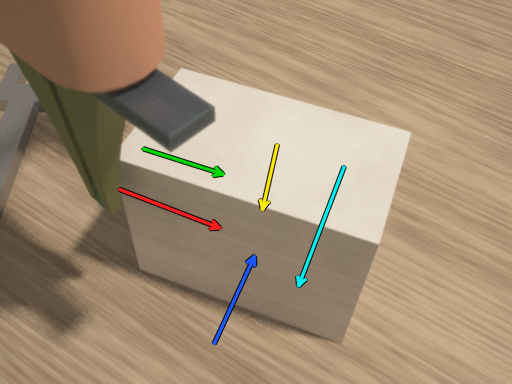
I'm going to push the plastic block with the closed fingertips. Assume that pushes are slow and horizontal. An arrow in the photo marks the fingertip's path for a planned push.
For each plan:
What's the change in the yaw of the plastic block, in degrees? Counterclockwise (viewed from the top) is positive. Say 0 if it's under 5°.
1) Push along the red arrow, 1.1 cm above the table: 0
